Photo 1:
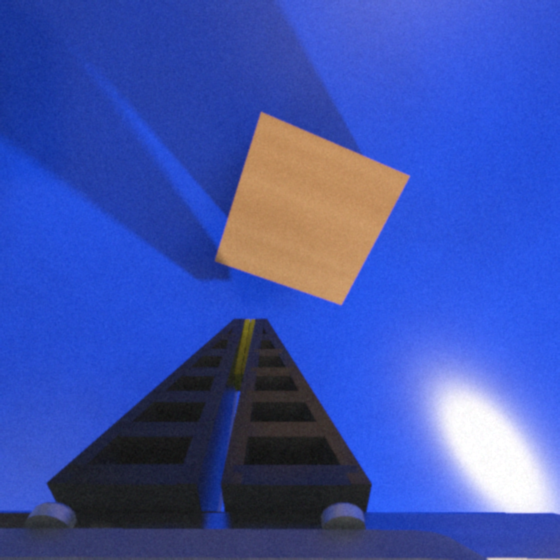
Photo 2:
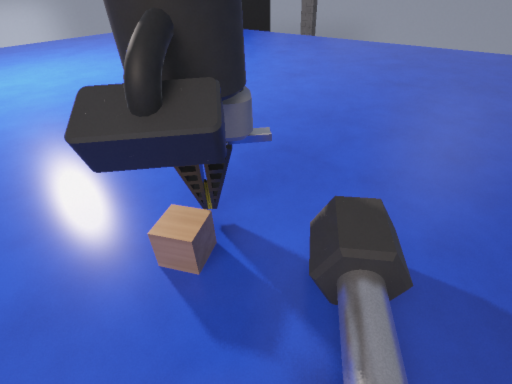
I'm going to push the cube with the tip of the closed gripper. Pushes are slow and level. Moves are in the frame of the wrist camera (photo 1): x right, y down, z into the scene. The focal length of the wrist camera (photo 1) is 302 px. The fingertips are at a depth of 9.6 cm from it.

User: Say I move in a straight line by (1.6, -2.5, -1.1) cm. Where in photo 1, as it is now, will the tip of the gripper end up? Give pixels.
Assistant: (303, 244)

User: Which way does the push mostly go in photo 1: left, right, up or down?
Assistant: up

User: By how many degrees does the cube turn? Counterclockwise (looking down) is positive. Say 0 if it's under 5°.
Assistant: 21
